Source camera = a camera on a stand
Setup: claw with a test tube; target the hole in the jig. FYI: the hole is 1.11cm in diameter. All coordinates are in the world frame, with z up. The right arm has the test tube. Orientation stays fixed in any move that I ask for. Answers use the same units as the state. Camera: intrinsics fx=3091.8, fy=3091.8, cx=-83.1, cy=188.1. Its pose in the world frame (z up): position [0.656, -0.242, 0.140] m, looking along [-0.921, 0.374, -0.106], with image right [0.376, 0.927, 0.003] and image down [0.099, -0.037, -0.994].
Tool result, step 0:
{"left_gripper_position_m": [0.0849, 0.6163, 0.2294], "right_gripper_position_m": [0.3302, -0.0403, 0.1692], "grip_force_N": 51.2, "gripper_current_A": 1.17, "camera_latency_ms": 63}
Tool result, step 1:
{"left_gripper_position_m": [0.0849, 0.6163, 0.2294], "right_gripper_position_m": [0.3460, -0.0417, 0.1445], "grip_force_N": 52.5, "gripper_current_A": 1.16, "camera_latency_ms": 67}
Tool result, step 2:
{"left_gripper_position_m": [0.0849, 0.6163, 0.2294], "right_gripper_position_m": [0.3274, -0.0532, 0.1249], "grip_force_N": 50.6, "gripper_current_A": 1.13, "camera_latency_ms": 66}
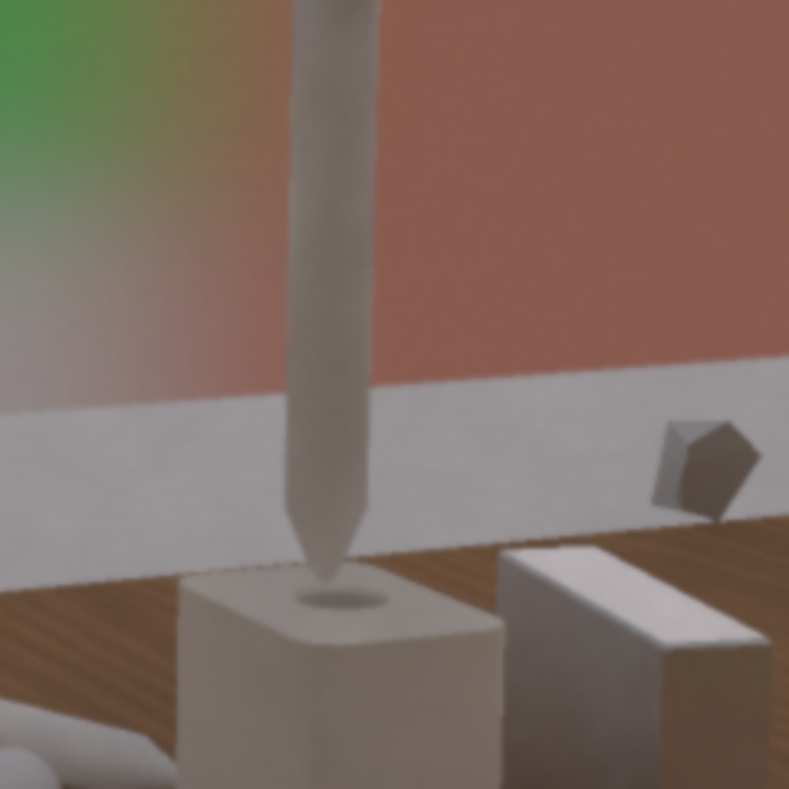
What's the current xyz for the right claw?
[0.3274, -0.0532, 0.1249]
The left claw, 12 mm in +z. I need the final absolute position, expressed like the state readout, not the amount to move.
[0.0849, 0.6163, 0.2414]
